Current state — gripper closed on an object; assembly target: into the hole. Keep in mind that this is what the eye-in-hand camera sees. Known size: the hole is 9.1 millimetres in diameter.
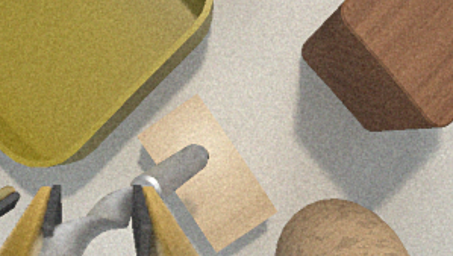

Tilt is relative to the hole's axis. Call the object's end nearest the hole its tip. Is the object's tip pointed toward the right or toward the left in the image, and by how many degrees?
Toward the right, 18°
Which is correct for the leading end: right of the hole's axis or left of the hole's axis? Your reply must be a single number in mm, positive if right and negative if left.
0.0
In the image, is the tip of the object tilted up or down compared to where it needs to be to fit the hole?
up
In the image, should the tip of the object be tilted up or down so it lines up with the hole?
down
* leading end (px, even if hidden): [195, 156]
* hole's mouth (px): [197, 156]
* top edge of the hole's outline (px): [197, 144]
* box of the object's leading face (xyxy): [185, 146, 206, 167]
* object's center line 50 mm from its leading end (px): [126, 204]
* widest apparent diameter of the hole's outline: 23 px
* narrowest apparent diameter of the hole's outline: 23 px
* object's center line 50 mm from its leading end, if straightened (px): [192, 161]
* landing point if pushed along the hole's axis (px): [197, 154]
